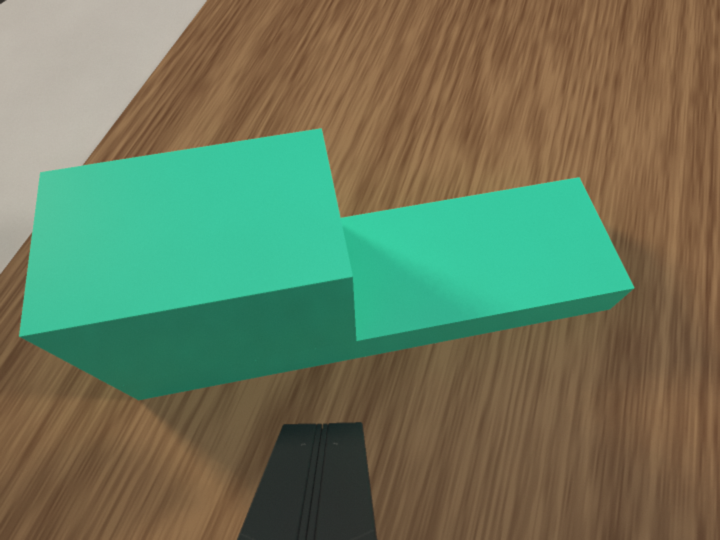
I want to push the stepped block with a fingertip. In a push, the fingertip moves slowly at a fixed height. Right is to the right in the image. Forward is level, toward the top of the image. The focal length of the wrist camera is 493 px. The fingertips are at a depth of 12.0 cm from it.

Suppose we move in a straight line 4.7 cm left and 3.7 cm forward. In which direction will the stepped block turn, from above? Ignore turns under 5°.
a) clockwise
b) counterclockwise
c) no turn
a

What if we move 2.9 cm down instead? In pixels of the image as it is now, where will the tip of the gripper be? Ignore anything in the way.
(331, 471)

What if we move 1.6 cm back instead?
(321, 533)
